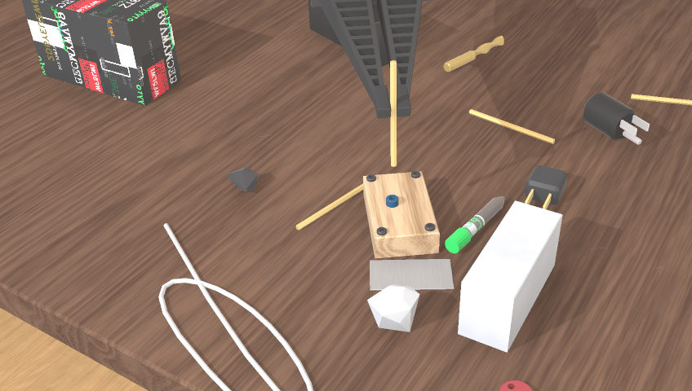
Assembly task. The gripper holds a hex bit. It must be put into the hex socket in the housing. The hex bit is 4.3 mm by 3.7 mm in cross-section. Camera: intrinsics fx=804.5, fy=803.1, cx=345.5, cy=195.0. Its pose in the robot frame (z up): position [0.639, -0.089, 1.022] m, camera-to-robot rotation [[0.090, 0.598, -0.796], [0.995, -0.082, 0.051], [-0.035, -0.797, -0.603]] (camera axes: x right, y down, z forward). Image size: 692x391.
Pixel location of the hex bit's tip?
(393, 165)

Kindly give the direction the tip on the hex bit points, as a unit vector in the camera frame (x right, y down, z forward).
[0.04, 0.78, 0.62]

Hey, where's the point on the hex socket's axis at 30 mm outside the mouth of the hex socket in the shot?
(392, 162)

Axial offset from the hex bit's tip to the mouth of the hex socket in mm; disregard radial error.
26.8 mm

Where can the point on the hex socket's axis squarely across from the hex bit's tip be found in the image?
(392, 166)

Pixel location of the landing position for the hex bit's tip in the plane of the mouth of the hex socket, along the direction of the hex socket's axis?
(393, 197)

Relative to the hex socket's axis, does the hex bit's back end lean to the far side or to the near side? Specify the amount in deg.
near side, 1°

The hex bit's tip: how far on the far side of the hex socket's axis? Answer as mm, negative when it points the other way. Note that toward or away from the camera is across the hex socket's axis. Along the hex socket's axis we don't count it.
0.9

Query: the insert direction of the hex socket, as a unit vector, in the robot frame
[0.00, 0.00, -1.00]

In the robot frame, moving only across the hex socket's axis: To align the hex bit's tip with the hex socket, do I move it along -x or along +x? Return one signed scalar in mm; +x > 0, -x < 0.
0.8

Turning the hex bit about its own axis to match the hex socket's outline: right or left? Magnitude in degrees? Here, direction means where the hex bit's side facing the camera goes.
Can't tell exactly from this view: probably between 33° left and 29° right. I'd look again from closer, or from another side.

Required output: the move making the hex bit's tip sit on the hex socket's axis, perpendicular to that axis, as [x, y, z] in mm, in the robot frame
[0.8, -1.1, 0.0]
